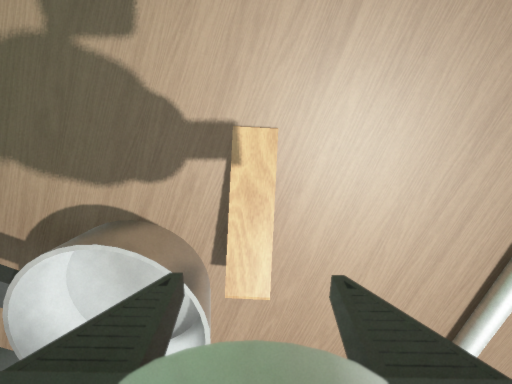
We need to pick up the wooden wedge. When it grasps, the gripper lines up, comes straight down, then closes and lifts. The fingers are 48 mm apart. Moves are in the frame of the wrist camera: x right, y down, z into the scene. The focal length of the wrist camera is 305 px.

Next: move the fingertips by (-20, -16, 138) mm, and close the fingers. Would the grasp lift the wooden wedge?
No.
